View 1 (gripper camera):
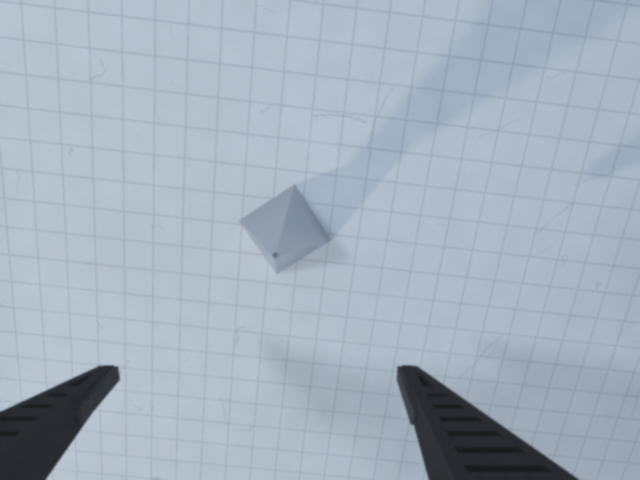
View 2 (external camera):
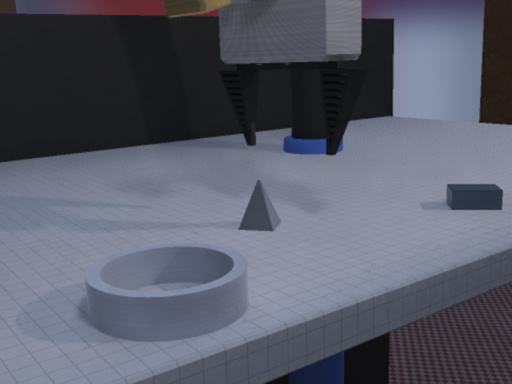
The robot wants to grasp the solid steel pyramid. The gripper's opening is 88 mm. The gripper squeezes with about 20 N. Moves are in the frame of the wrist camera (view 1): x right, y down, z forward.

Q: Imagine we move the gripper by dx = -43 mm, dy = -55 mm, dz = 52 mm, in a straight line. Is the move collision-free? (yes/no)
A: no
